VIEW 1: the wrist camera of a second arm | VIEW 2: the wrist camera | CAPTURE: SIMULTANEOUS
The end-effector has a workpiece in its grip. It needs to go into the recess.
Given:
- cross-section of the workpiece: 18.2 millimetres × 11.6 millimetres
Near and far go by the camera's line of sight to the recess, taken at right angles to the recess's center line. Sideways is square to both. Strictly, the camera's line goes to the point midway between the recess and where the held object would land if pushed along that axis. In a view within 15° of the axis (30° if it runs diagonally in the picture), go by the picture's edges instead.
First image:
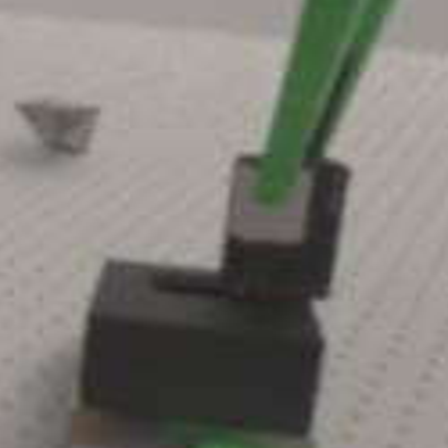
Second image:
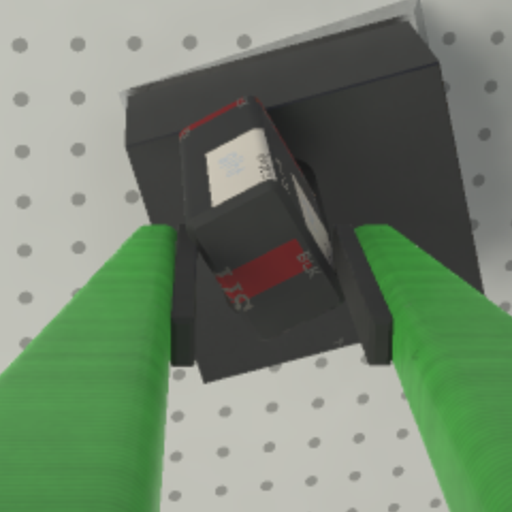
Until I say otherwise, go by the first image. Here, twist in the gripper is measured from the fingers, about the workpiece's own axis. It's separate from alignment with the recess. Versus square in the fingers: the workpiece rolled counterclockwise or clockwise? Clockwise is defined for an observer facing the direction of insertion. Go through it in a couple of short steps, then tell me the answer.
Across its leading end, its midline runs from x=228, y=290 to x=316, y=294
Square in the fingers, that would run from x=228, y=284 to x=318, y=300
So it's rolled about 29° counterclockwise
So: Counterclockwise

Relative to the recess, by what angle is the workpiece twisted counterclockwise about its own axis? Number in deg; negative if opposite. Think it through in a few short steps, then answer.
Across its leading end, its midline runs from x=228, y=290 to x=316, y=294
Matched to the recess, that would run from x=226, y=287 to x=318, y=297
So it's rolled about 14° counterclockwise
So: 14

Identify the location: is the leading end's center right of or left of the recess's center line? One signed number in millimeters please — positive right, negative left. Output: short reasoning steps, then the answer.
Leading end at x=272, y=292, recess at x=206, y=286
Gap along the axis ≈ 0.1 mm
Pushed straight in, it lands at x=272, y=293
Its miss has a component of 65.7 px right
Scale that way ≈ 5.52 px/mm
Offset = 65.7 / 5.52 = 11.9 mm
So: 11.9

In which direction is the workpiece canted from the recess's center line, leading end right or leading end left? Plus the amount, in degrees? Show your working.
Leading end at x=272, y=292
10 mm back along its center line: x=279, y=241
If it were straight, that would be at x=279, y=241
The difference has a component of 0.0 px left
At about 5.71 px/mm, that's 0.0 / 5.71 = 0.0 mm
Its tail end leans asin(0.0 / 10) = 0° that way
So: 0 deg

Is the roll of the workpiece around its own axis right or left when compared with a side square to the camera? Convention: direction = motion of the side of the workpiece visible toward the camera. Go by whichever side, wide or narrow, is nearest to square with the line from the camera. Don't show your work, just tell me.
Right
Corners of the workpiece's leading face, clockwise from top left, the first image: x=221, y=283, x=307, y=287, x=325, y=301, x=235, y=297
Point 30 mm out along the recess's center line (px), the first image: x=227, y=131
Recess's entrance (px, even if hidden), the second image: x=269, y=239
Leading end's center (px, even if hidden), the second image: x=247, y=164
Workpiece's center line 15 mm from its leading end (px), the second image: x=258, y=219
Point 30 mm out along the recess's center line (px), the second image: x=300, y=377
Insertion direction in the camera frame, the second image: [-0.08, -0.36, 0.93]
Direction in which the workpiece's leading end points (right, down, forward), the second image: [-0.08, -0.36, 0.93]
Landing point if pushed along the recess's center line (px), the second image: x=247, y=164

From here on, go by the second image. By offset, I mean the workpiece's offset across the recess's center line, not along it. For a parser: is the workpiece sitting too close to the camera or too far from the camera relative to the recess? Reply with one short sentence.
It is too close to the camera.

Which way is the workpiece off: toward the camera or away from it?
Toward the camera, 11.9 mm.
